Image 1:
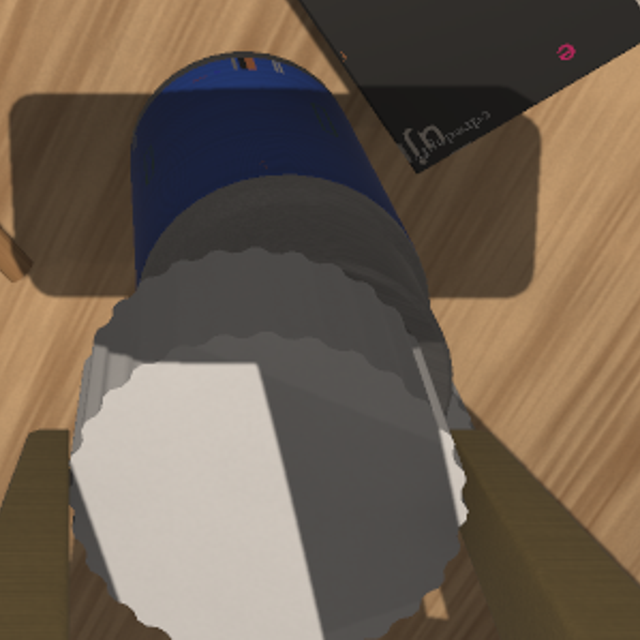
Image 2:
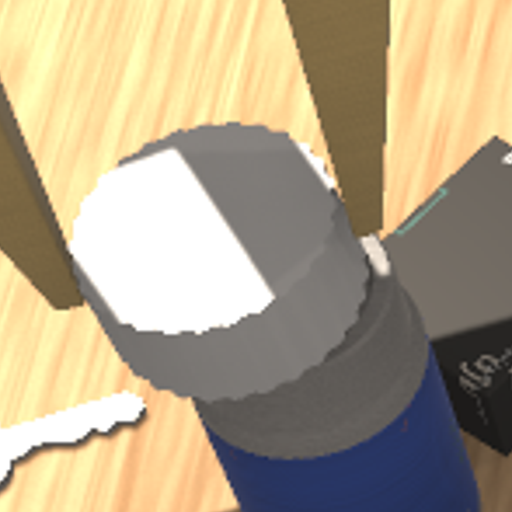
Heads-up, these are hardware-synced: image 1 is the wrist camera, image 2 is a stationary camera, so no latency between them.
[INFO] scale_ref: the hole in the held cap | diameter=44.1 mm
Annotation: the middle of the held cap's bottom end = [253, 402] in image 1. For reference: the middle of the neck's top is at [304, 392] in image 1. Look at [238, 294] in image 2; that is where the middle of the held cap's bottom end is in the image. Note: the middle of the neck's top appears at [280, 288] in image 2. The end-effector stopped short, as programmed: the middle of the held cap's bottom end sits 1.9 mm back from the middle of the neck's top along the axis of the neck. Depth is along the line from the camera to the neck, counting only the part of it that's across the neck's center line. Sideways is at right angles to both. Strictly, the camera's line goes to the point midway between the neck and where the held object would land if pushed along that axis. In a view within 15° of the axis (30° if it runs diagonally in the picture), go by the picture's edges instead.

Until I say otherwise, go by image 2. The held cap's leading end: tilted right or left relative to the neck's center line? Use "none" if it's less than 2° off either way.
right
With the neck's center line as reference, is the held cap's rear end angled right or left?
left
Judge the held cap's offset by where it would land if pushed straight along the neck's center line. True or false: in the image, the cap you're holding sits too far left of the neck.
True
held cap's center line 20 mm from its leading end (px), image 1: [262, 502]
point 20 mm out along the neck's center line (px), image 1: [331, 492]
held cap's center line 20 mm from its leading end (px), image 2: [203, 227]
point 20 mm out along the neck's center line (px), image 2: [253, 220]
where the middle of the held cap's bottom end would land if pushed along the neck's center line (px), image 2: [241, 301]
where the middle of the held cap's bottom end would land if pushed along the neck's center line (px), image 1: [251, 394]
